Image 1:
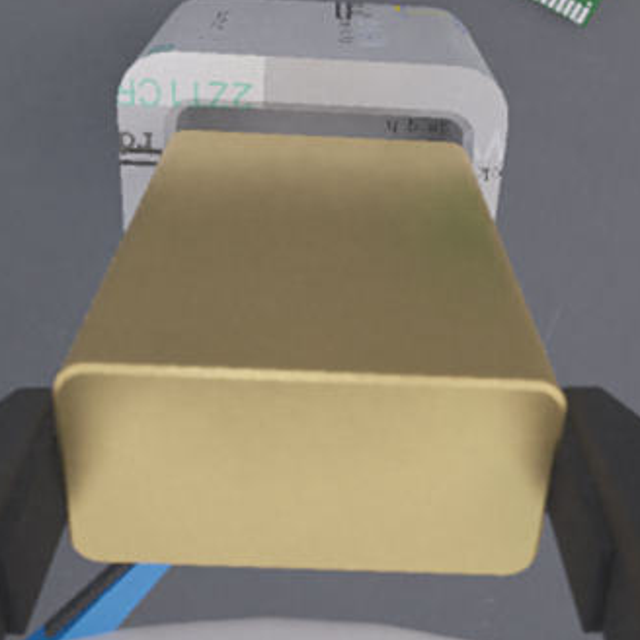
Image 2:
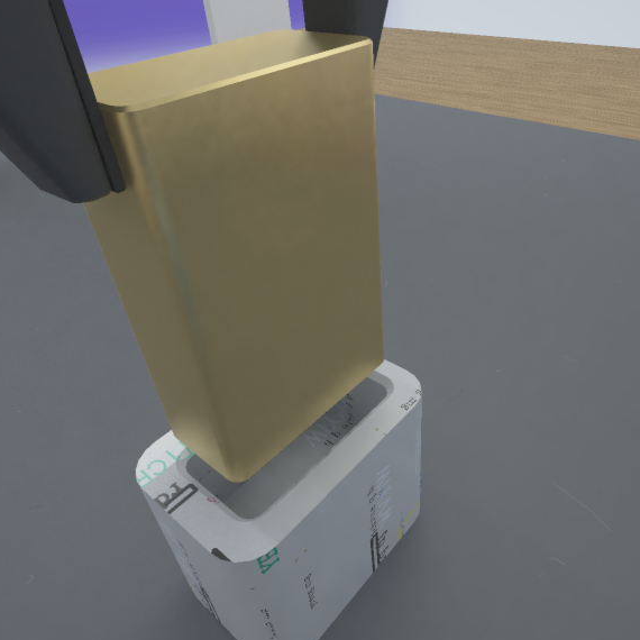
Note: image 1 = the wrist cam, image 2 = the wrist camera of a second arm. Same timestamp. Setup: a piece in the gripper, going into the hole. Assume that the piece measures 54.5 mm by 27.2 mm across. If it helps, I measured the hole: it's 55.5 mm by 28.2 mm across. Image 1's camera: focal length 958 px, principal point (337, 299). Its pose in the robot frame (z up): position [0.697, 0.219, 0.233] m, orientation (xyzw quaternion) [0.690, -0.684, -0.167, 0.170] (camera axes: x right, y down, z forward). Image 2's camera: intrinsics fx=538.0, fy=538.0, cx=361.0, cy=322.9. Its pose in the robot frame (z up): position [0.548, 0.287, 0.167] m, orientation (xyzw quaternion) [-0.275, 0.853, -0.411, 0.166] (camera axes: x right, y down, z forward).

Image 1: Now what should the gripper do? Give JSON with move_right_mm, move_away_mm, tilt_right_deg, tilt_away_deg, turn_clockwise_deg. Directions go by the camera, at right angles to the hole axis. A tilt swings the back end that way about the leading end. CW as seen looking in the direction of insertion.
{"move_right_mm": 0.1, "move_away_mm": -0.1, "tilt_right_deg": 0, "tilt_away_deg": 0, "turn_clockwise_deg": 0}
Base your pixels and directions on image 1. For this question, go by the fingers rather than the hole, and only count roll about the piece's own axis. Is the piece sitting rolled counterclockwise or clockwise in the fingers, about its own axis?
Clockwise
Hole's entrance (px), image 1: (317, 184)
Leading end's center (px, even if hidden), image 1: (316, 205)
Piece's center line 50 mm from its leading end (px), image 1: (312, 340)
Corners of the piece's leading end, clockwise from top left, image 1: (169, 131), (466, 145), (451, 274), (173, 262)
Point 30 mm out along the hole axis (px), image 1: (314, 248)
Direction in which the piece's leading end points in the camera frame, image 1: [-0.01, -0.46, 0.89]
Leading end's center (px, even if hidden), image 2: (285, 393)
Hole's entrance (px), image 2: (291, 421)
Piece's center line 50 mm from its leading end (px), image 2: (252, 220)
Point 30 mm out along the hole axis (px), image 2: (274, 336)
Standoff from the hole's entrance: 0.0109 m
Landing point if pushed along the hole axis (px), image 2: (291, 421)
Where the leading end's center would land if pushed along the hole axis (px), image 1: (317, 185)
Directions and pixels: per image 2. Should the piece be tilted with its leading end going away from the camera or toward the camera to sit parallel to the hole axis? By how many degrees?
0 deg
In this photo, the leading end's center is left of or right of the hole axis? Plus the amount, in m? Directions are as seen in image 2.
0.0000 m
